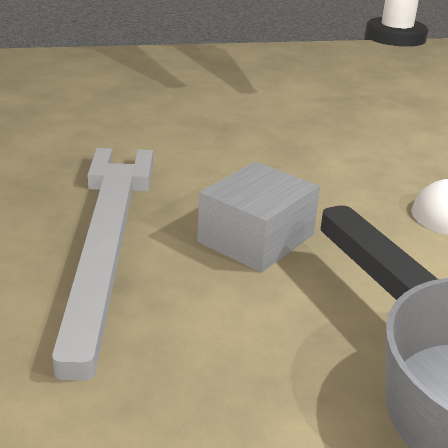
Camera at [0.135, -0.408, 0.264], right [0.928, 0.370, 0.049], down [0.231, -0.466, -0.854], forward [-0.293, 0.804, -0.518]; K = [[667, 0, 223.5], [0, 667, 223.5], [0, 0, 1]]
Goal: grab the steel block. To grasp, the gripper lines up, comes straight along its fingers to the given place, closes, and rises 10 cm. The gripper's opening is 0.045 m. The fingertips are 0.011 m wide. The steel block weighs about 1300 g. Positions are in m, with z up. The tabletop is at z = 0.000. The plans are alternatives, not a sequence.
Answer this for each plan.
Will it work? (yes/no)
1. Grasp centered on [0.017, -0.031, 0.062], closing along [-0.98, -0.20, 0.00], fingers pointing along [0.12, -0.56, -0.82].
no
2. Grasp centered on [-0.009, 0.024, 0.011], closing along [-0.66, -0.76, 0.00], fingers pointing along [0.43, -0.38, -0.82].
no
